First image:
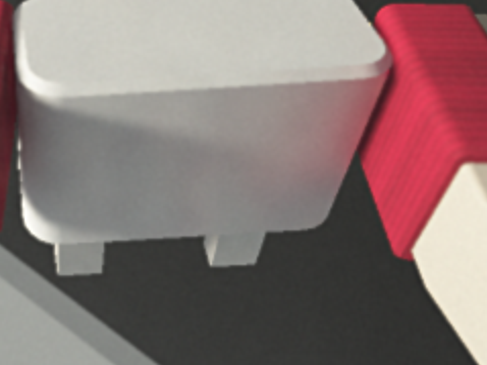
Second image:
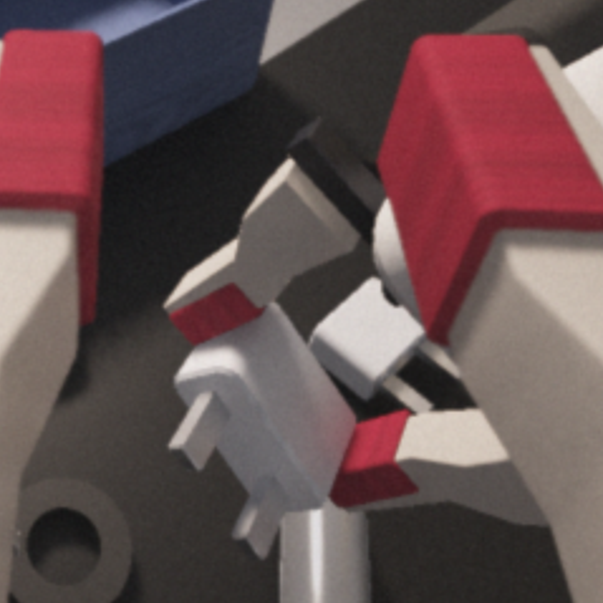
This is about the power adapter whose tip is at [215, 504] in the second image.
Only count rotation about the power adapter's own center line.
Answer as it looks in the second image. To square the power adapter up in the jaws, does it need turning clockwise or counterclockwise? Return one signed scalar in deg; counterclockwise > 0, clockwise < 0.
9
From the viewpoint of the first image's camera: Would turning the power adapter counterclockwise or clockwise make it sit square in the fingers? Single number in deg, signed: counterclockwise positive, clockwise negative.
-9
